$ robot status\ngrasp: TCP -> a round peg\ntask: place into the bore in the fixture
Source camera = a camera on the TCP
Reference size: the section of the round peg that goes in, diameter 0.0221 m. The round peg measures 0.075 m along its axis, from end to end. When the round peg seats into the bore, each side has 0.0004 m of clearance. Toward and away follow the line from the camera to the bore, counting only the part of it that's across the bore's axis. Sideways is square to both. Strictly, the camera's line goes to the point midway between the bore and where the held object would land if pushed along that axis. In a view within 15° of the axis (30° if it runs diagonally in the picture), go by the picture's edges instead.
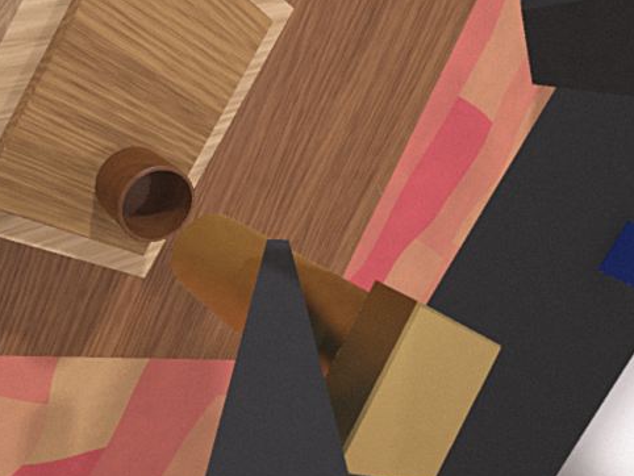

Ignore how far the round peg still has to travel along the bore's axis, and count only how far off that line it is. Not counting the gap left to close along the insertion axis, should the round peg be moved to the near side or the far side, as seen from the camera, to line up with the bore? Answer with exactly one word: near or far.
near
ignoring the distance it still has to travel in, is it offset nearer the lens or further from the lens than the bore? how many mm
further from the lens, 1 mm
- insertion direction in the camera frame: [-0.59, -0.40, 0.70]
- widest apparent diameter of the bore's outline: 75 px
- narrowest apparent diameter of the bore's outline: 63 px
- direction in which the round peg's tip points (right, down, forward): [-0.56, -0.27, 0.78]
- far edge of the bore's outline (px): [181, 225]
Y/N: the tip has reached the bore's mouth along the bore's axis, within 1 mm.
no
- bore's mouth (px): [158, 205]
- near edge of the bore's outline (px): [133, 183]
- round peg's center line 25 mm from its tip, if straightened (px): [263, 300]
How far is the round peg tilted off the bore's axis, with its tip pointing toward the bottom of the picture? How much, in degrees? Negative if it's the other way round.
4
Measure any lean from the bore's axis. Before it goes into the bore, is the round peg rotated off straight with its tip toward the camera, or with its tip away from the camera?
It's rotated with its tip away from the camera.
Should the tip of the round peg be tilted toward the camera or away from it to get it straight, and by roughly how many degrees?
Toward the camera, 8°
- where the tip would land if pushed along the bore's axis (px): [159, 208]
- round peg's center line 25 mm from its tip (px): [260, 288]
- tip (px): [210, 253]
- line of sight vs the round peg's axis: 33°
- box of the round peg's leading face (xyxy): [171, 213, 246, 292]
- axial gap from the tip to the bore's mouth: 32 mm
